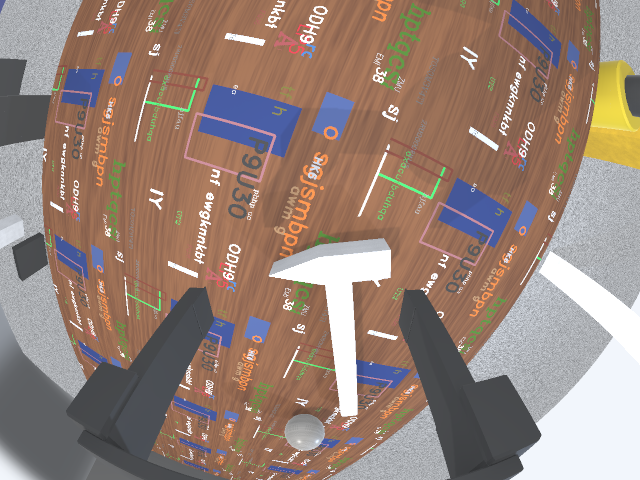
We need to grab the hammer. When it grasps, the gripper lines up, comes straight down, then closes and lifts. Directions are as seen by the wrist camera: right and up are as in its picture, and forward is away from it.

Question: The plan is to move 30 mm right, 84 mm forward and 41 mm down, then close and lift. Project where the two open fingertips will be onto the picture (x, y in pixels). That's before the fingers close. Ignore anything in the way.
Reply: (286, 328) and (401, 326)

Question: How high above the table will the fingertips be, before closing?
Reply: 7 mm

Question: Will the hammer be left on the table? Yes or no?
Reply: No

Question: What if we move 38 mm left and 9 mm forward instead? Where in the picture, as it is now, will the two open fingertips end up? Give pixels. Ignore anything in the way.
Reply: (163, 295) and (328, 304)

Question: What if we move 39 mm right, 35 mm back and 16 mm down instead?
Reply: (270, 367) and (497, 349)
